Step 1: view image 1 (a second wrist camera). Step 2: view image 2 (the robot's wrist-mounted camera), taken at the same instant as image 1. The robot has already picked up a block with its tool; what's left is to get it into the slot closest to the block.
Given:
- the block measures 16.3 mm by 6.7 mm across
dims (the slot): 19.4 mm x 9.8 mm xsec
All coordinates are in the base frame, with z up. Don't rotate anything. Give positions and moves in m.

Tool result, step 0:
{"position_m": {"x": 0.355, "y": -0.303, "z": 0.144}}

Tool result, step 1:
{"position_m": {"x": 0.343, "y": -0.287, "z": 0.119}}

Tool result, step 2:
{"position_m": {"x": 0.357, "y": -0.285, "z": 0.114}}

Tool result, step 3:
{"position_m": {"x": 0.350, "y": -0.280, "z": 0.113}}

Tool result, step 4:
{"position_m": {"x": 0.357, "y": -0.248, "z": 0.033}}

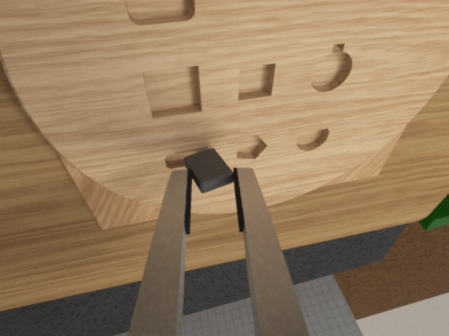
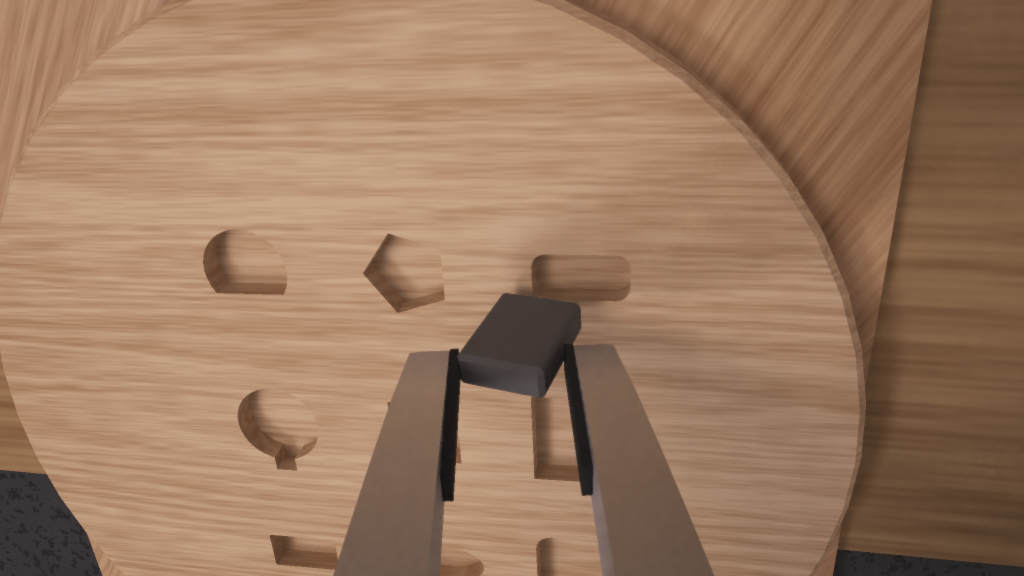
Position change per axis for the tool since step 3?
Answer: {"x": 0.007, "y": 0.032, "z": -0.080}
